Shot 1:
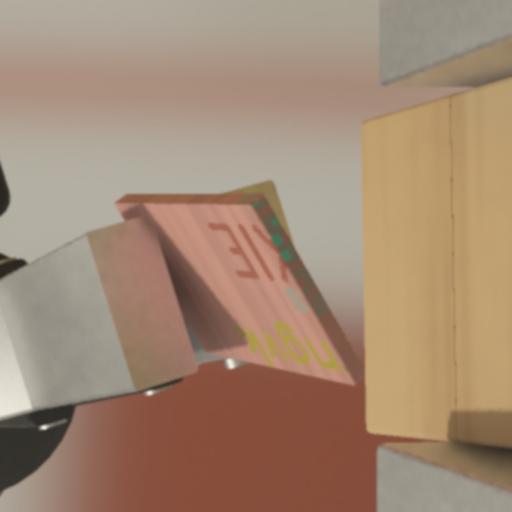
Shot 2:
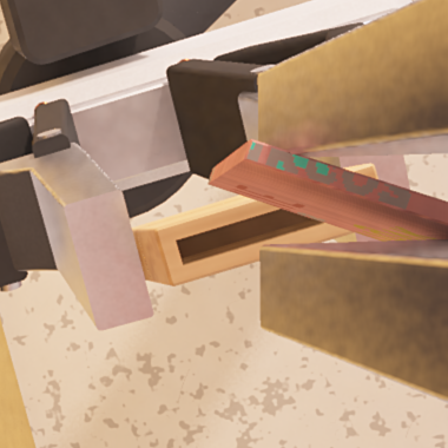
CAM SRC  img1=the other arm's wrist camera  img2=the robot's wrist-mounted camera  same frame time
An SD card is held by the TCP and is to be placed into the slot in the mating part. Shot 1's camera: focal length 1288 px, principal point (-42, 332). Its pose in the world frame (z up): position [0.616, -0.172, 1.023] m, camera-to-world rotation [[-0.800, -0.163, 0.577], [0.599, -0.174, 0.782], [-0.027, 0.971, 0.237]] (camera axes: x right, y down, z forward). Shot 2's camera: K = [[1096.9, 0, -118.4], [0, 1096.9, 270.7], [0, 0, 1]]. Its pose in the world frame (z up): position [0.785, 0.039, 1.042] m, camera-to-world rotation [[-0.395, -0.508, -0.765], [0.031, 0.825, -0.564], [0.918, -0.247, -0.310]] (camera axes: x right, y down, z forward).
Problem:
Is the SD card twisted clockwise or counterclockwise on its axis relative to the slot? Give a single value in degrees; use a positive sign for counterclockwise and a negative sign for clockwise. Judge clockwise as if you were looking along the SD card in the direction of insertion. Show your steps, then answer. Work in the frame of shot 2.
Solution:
Across its leading end, its midline runs from (303, 216) to (309, 199)
Matched to the slot, that would run from (309, 216) to (304, 199)
So it's rolled about 36° clockwise
Final answer: -36

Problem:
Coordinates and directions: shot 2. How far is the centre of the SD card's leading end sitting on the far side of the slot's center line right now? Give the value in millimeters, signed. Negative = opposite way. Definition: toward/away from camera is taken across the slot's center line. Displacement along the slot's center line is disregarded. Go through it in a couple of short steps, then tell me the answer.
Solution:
Shot 2: leading end at (306, 207), slot at (272, 225)
Shot 1: leading end at (310, 291), slot at (398, 276)
Let g be the gap along the axis, d the offset away from shot 2's camera, and s the offset downward in shot 2
s ≈ -2.0 mm
In shot 2 it looks 4.0 mm out along the axis: 0.28 g + 0.96 d + 0.02 s = 4.0
In shot 1 it looks 9.0 mm out along the axis: 0.57 g - 0.13 d - 0.81 s = 9.0
Solving: g = 13.0 mm, d = 0.4 mm
Final answer: 0.4

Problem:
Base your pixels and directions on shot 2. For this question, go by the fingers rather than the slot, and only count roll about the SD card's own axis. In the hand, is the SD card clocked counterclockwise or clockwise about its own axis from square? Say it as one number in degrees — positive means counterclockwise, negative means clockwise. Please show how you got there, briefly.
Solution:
Across its leading end, its midline runs from (303, 216) to (309, 199)
Square in the fingers, that would run from (306, 216) to (306, 199)
So it's rolled about 20° clockwise
Final answer: -20

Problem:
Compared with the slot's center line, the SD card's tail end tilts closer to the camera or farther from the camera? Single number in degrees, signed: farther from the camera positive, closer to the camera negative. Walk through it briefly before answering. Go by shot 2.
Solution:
If it were straight, the SD card would be seen about 18° from end-on
It's seen about 11° from end-on
Its tail end leans 18 - 11 = 7° closer to the camera, so its leading end points farther from the camera
Final answer: -7

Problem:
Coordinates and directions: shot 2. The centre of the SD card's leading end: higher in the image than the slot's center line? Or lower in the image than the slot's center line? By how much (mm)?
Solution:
2.0 mm higher

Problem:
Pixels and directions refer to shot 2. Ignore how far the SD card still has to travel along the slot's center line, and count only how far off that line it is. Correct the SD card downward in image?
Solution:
Yes
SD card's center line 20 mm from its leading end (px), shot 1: (213, 280)
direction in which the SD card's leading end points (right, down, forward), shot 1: [0.33, 0.10, -0.94]
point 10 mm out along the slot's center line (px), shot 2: (296, 224)
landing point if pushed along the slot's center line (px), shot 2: (274, 210)
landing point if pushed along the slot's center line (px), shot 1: (382, 285)
